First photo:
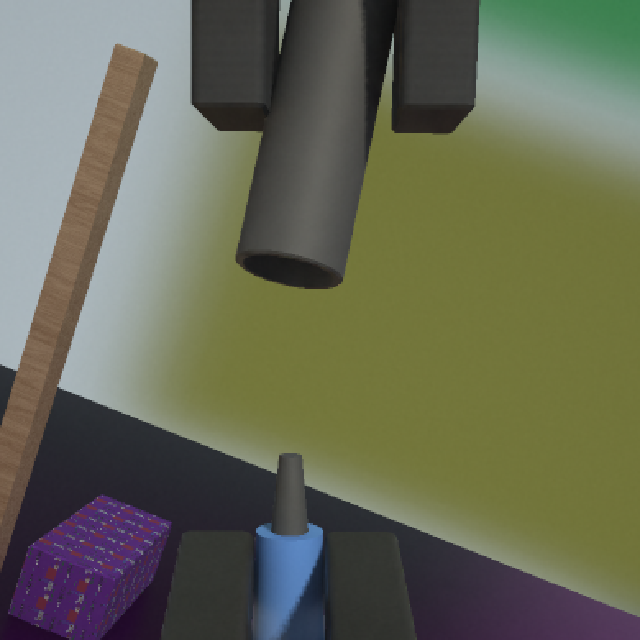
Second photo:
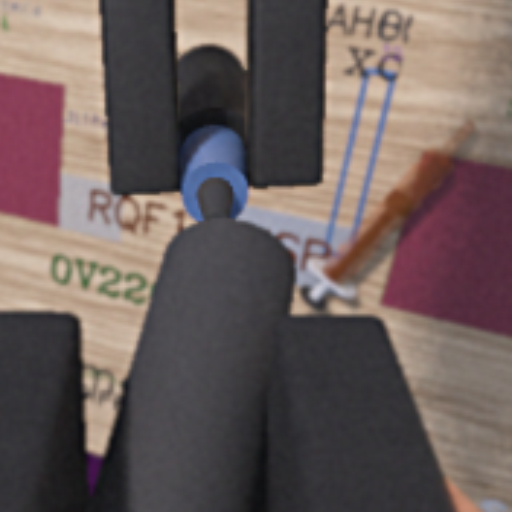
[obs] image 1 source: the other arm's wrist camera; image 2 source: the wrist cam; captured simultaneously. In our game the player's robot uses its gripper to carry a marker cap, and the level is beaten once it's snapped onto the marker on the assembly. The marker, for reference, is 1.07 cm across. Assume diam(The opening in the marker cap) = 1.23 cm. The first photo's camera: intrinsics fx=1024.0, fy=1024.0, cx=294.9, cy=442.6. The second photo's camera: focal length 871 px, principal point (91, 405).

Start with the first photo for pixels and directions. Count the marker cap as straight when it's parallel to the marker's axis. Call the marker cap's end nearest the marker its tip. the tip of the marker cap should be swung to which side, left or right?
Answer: right
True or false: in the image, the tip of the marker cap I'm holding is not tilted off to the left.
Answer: False
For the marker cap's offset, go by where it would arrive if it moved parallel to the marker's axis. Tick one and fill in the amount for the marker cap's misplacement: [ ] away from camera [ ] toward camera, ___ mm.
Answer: Toward camera, 5 mm
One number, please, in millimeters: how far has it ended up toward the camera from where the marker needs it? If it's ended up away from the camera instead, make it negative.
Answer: +5 mm
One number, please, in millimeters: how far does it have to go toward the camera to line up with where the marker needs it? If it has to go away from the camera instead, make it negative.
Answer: -5 mm
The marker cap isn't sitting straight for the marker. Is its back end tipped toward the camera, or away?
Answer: Away
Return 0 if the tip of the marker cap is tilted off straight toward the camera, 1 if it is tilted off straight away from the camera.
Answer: 0
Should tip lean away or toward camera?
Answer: away
